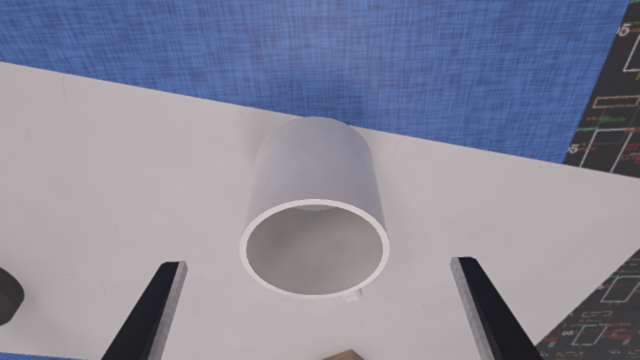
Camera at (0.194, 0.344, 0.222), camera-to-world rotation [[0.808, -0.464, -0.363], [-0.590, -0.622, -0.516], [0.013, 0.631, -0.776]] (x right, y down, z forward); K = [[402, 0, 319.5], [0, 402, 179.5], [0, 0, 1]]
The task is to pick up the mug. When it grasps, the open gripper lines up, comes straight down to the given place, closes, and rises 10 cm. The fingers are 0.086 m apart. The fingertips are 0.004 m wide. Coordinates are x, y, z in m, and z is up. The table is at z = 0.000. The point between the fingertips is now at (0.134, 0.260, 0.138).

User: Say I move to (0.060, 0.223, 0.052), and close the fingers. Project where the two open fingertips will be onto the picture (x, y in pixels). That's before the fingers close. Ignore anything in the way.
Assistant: (183, 231) and (325, 229)

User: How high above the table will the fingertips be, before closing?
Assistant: 0.052 m

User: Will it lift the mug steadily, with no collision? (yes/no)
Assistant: yes
